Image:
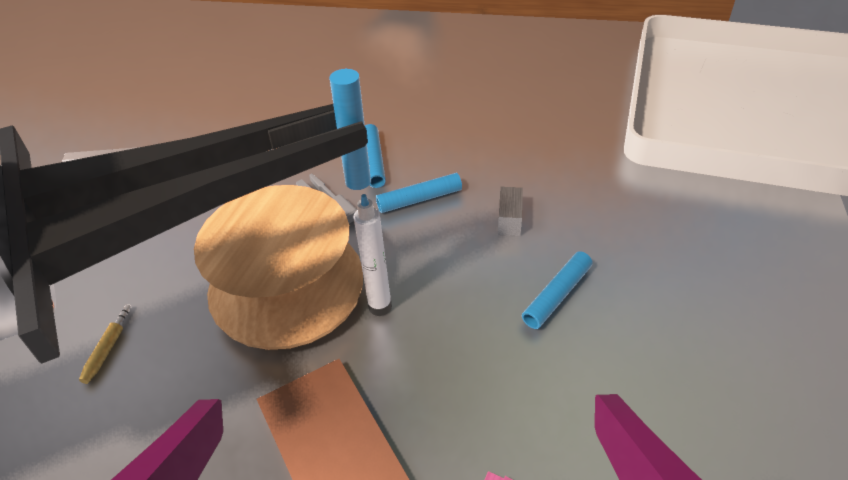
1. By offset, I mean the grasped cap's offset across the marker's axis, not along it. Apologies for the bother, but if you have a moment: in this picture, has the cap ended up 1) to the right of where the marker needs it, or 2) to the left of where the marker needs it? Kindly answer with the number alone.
2
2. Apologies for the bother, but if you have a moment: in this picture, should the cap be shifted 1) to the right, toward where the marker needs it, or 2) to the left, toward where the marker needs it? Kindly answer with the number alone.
1
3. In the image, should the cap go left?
No
